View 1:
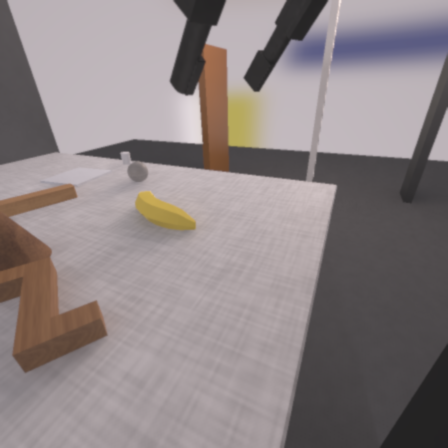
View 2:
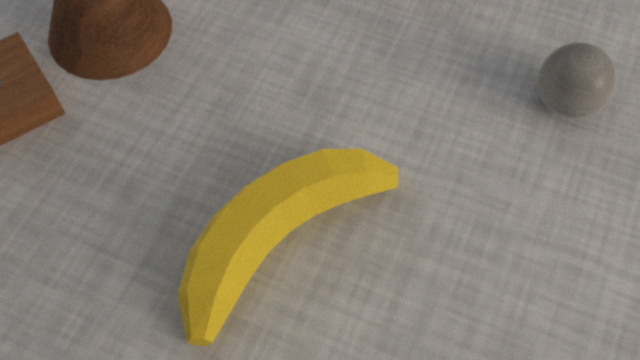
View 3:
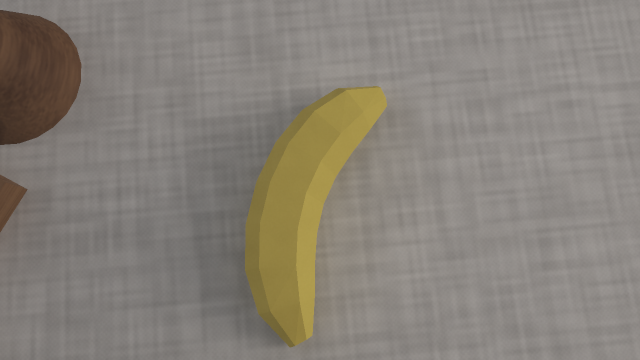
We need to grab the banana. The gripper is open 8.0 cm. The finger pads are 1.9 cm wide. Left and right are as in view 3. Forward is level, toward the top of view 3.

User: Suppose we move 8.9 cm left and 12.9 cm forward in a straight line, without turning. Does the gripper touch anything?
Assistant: No.
